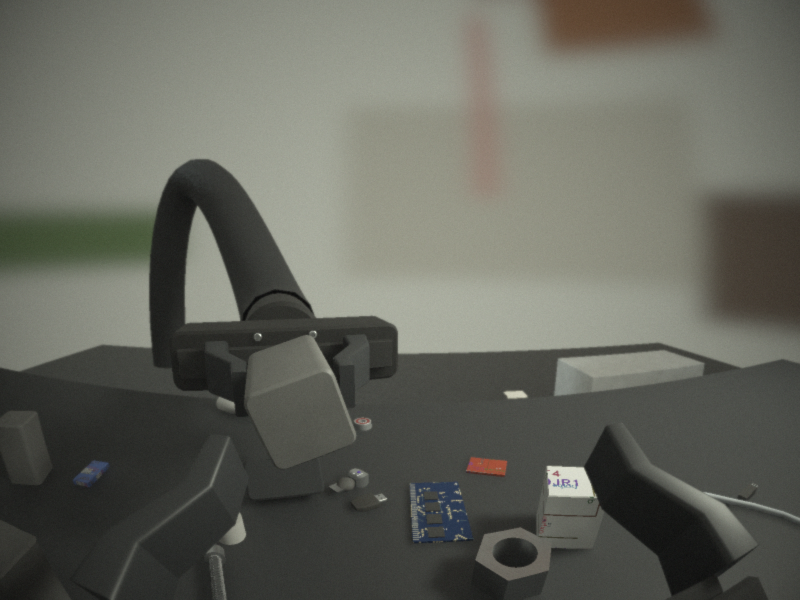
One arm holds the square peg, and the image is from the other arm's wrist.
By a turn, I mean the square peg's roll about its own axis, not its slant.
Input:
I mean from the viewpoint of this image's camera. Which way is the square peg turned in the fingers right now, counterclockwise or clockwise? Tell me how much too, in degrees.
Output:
17° counterclockwise
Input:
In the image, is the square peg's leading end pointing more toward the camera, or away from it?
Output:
toward
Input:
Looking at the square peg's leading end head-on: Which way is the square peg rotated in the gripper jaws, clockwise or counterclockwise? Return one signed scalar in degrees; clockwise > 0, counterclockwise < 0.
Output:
-17
